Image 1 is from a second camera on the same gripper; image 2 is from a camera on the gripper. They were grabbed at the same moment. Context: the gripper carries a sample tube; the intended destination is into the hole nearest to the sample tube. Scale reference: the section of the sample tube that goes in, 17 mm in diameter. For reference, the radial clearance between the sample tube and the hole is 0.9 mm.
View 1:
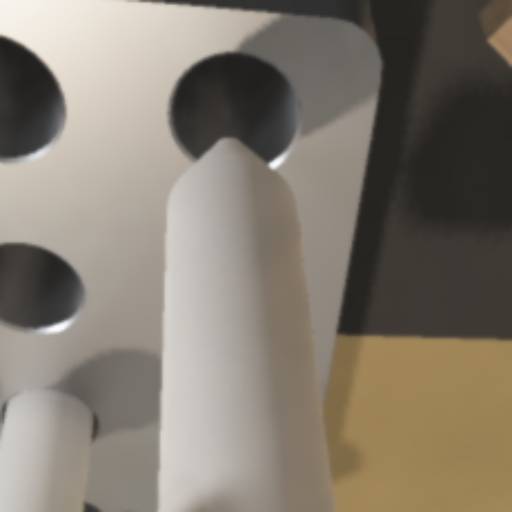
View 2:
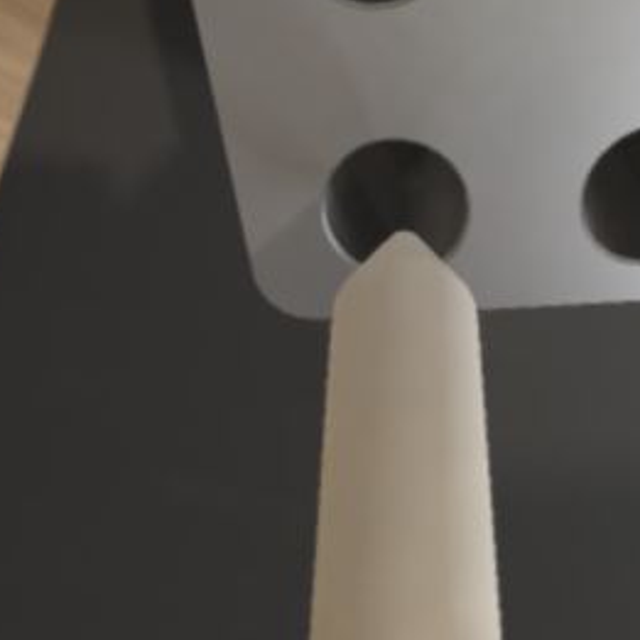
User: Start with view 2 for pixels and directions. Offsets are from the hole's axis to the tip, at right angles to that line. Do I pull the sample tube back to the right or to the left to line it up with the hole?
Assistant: left

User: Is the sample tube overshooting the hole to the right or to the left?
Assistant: right
